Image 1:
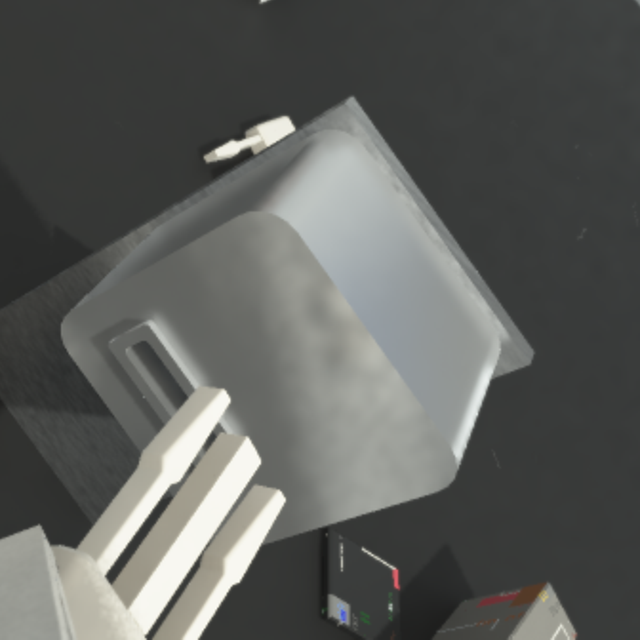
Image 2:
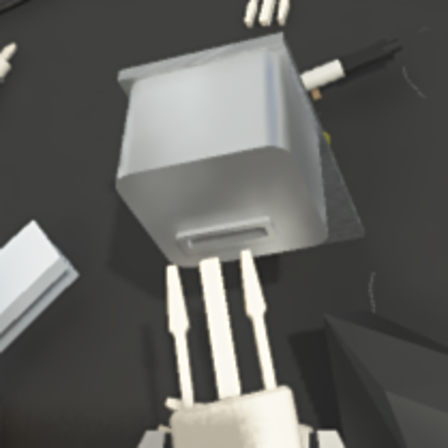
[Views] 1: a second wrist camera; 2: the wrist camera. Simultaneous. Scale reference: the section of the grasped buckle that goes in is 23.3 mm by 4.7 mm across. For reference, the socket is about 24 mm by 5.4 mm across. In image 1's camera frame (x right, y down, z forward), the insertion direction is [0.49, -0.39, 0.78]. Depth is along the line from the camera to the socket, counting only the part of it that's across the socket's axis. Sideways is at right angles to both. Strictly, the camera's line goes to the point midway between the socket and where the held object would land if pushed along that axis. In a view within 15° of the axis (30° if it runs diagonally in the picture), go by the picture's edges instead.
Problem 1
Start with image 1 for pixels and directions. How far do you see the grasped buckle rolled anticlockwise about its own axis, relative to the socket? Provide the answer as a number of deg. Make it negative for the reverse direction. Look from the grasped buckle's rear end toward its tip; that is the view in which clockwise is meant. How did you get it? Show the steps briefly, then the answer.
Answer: Across its tip, its midline runs from (210,387) to (272,498)
Matched to the socket, that would run from (193,388) to (290,500)
So it's rolled about 18° clockwise
=> -18

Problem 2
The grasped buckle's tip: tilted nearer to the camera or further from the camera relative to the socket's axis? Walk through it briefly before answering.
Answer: If it were straight, the grasped buckle would be seen about 43° from end-on
It's seen about 60° from end-on
Its rear end leans 60 - 43 = 17° further from the camera, so its tip points nearer to the camera
=> nearer

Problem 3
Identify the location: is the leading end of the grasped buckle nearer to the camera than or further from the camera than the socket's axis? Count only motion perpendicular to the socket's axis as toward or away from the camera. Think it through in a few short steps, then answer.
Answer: Image 1: tip at (242,444), socket at (177,404)
Image 2: tip at (208,260), socket at (227,238)
Let g be the gap along the axis, d the offset away from image 1's camera, and s the offset to the right in image 1
s ≈ 10.9 mm
In image 1 it looks -1.2 mm out along the axis: 0.69 g + 0.73 d - 0.03 s = -1.2
In image 2 it looks -4.5 mm across the axis (right is positive): 0.69 d + 0.72 s = -4.5
Solving: g = 17.7 mm, d = -17.9 mm
=> nearer

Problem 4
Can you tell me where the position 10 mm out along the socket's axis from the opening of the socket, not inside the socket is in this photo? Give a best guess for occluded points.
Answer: (150,440)

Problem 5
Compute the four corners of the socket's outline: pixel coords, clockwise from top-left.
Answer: (123,350), (145,338), (233,459), (209,469)

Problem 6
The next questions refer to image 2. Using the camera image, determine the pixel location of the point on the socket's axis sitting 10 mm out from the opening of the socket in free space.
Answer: (226,272)

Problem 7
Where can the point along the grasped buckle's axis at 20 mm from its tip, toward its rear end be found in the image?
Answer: (223,351)

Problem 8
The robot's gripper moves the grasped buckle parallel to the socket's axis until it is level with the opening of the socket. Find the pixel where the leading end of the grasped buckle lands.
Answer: (211,197)

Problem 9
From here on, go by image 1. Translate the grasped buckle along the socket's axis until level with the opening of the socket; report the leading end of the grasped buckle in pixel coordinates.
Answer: (286,375)

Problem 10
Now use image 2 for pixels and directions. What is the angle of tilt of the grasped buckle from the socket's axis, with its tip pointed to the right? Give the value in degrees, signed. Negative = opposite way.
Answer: -12

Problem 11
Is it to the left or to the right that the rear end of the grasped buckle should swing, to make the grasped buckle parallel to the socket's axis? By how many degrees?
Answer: 12° left

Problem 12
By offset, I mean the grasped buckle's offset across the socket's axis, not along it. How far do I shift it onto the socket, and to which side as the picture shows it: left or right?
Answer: 4.7 mm to the right

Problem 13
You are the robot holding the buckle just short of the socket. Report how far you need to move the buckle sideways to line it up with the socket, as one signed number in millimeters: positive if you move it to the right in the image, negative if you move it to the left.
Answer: +4.7 mm
